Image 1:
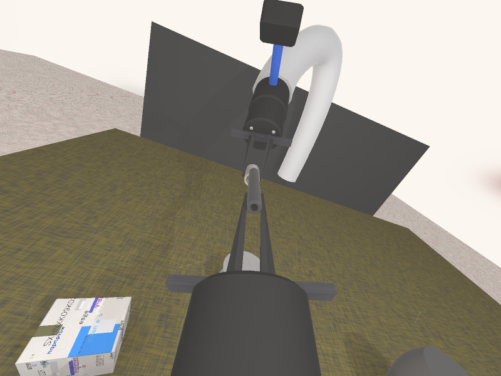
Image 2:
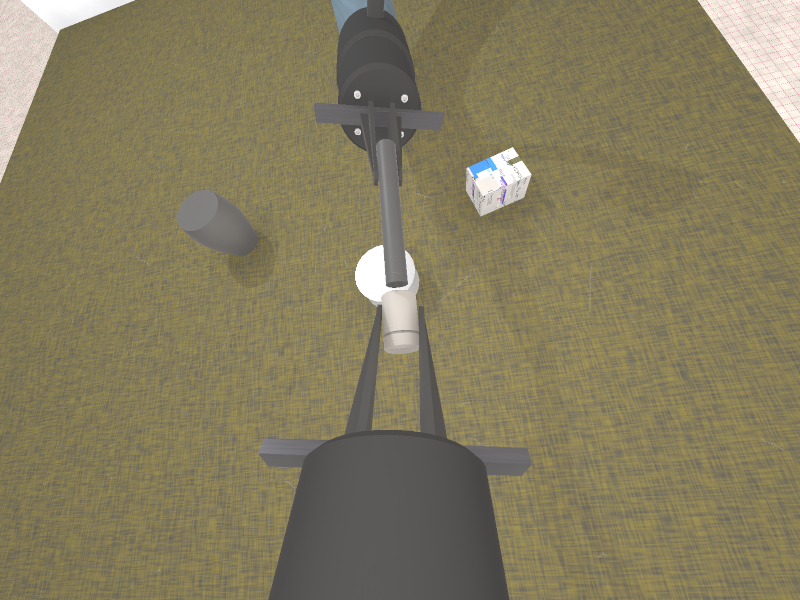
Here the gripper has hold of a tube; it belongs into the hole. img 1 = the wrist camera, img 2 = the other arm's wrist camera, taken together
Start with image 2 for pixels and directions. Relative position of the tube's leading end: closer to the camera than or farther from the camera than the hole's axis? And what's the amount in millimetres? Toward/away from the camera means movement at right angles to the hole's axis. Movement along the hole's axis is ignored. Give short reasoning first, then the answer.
Image 2: leading end at (397, 284), hole at (398, 296)
Image 1: leading end at (253, 172), hole at (251, 180)
Let g be the gap along the axis, d the offset away from image 2's camera, and s the offset to the right in image 2
s ≈ -0.3 mm
In image 2 it looks 6.4 mm out along the axis: 0.93 g - 0.36 d = 6.4
In image 1 it looks -9.3 mm out along the axis: 0.44 g + 0.89 d - 0.12 s = -9.3
Solving: g = 2.4 mm, d = -11.7 mm
Answer: Closer, 11.7 mm
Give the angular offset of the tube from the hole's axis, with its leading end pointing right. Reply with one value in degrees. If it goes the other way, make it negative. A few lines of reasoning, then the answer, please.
Leading end at (397, 284)
50 mm back along its center line: (390, 203)
If it were straight, that would be at (390, 208)
The difference has a component of 0.1 px left
At about 1.68 px/mm, that's 0.1 / 1.68 = 0.1 mm
Its rear end leans asin(0.1 / 50) = 0° that way
Answer: 0
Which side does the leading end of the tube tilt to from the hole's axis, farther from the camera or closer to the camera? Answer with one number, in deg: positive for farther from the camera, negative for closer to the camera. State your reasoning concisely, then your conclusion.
Leading end at (397, 284)
50 mm back along its center line: (390, 203)
If it were straight, that would be at (390, 208)
The difference has a component of 5.9 px closer to the camera
At about 1.09 px/mm, that's 5.9 / 1.09 = 5.4 mm
Its rear end leans asin(5.4 / 50) = 6° that way, so its leading end points farther from the camera
Answer: +6
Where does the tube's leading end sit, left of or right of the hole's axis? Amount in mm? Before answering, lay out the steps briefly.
Leading end at (397, 284), hole at (398, 296)
Gap along the axis ≈ 2.4 mm
Pushed straight in, it lands at (397, 288)
Its miss has a component of 0.5 px left
Scale that way ≈ 1.78 px/mm
Offset = 0.5 / 1.78 = 0.3 mm
Answer: Left, 0.3 mm
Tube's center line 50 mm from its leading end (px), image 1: (254, 187)
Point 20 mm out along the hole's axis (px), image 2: (395, 265)
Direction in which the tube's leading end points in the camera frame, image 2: [0.08, 0.97, -0.24]
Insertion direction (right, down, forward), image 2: [0.08, 0.93, -0.35]
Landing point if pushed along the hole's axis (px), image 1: (253, 171)
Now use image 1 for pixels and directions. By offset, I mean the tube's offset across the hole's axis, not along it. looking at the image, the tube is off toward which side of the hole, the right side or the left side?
the right side
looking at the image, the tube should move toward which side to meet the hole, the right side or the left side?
the left side
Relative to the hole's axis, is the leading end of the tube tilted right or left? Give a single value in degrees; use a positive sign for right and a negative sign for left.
-1
